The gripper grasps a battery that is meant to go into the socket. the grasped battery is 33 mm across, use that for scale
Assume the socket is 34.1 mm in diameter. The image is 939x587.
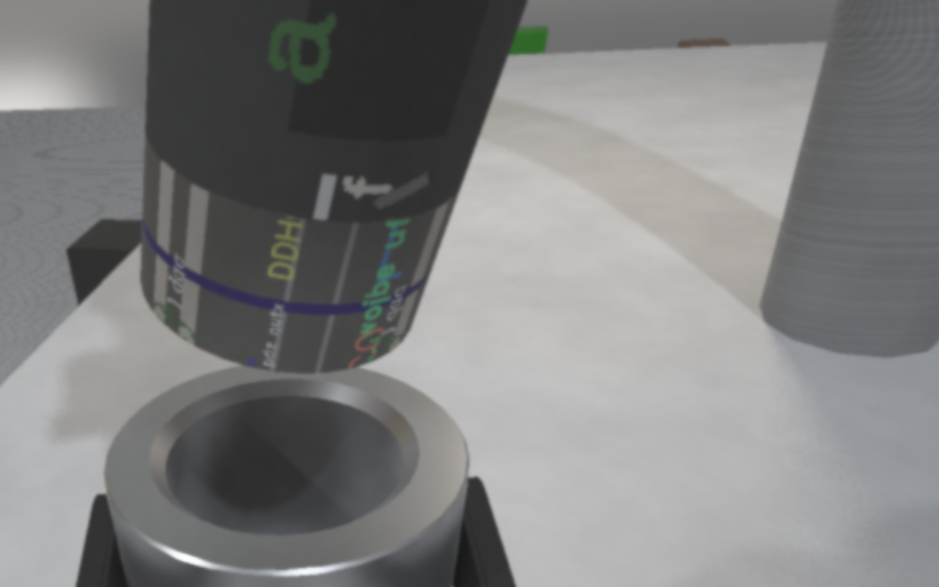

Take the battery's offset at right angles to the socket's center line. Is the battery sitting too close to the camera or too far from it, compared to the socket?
Too close
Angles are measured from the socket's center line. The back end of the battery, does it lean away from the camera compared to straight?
No
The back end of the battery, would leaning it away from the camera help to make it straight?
Yes
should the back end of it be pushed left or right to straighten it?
left
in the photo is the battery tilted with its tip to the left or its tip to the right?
left
